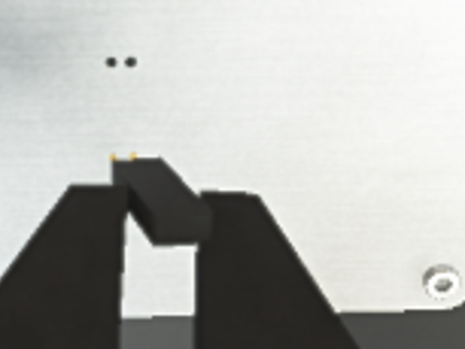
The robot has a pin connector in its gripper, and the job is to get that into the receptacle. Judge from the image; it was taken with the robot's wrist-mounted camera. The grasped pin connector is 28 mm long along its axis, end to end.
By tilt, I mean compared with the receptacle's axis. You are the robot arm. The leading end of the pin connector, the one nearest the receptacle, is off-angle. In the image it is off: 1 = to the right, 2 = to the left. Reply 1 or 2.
2

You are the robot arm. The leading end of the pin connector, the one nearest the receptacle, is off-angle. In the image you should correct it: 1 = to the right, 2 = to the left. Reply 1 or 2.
1

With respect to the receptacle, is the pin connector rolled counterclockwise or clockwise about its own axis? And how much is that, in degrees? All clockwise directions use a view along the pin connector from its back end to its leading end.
Hard to tell from this view: somewhere between 9° clockwise and 21° counterclockwise. A closer look or another angle would help.

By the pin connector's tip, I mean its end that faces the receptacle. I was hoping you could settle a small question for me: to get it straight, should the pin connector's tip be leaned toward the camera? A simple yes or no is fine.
Yes

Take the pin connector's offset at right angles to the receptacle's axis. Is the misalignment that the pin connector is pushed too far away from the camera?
Yes

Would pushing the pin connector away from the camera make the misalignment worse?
Yes
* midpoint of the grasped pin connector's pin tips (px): x=122, y=156
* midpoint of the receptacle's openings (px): x=120, y=62
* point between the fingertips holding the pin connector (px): x=162, y=202
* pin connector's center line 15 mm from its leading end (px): x=152, y=192
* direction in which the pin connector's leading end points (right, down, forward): [-0.19, -0.24, 0.95]
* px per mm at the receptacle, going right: 7.7
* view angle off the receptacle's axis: 26°
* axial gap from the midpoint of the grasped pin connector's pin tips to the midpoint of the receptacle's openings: 12.5 mm
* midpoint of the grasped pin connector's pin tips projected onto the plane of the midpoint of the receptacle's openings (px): x=117, y=109
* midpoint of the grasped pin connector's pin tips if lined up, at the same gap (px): x=126, y=106
